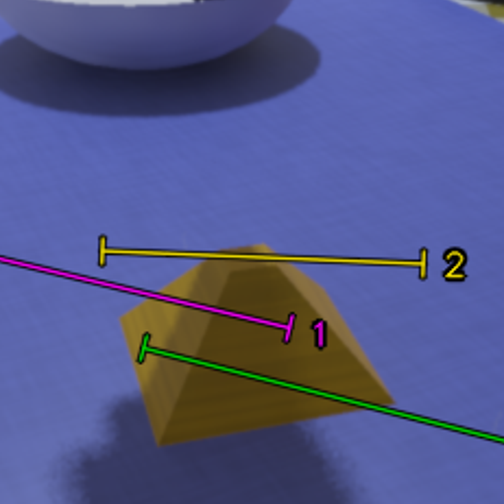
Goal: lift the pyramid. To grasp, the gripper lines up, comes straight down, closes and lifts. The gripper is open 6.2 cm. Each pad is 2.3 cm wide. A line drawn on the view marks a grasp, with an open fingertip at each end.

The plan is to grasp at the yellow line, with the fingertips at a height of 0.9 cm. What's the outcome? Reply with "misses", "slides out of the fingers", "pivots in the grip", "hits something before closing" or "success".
slides out of the fingers
